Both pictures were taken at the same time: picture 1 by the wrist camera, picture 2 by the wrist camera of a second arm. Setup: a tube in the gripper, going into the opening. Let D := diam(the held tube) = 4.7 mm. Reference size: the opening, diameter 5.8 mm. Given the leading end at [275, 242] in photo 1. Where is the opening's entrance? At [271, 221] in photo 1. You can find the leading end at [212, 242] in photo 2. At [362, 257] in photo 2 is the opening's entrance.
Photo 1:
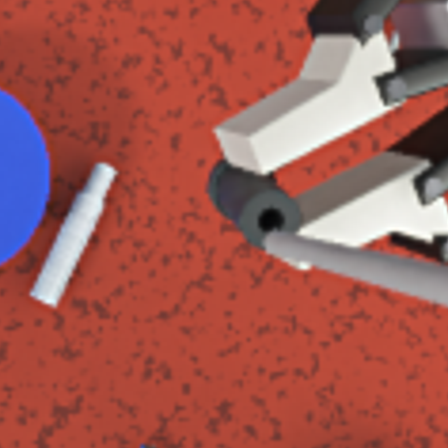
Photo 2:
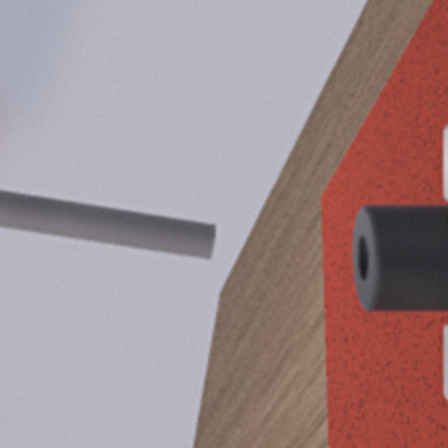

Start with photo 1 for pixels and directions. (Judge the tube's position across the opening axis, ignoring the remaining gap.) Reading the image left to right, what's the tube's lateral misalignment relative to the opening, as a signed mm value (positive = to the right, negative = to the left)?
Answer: -3.0 mm
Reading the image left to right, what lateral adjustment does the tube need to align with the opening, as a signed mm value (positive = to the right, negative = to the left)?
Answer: +3.0 mm
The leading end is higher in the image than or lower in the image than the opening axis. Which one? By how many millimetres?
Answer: 0.5 mm higher
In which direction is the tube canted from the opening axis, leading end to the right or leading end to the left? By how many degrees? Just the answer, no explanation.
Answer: 1.9 degrees left
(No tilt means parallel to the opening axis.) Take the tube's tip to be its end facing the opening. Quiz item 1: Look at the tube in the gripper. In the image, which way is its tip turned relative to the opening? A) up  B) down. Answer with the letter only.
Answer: B
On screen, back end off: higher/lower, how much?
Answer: Higher, 11.3°
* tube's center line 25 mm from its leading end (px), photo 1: [310, 251]
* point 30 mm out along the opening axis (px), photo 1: [304, 259]
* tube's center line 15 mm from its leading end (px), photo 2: [98, 224]
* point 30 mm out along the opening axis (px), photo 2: [126, 257]
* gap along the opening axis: 19.1 mm
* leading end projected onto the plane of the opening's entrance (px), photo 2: [358, 242]
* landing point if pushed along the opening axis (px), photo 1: [257, 219]
